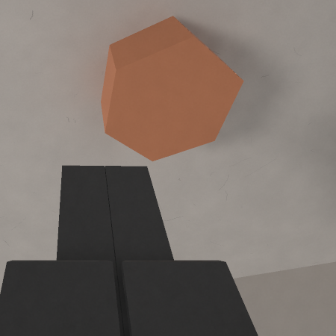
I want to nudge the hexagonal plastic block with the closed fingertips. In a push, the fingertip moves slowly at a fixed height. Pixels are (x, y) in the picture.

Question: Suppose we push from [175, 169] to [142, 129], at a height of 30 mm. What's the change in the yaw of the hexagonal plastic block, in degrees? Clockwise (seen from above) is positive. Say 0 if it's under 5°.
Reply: 30

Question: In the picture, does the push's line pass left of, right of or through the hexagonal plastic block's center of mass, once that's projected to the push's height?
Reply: Left of it

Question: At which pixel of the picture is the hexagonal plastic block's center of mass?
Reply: [162, 92]

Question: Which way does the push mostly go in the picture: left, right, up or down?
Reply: up
